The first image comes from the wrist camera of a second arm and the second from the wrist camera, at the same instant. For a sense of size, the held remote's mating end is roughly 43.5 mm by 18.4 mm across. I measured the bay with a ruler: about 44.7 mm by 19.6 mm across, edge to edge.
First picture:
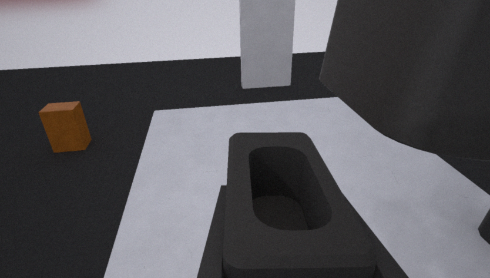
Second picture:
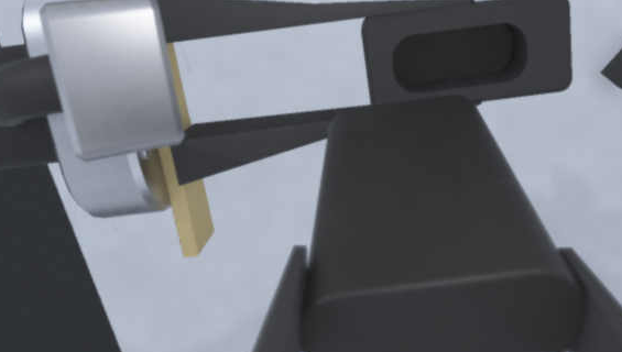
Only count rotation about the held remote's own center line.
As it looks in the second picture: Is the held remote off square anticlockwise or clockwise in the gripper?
Anticlockwise
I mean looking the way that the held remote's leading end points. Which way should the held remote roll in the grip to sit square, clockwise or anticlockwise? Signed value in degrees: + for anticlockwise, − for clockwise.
-9
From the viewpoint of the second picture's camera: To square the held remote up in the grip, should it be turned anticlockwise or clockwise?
Clockwise
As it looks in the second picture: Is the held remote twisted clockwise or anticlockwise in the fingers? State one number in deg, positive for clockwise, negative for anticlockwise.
-9
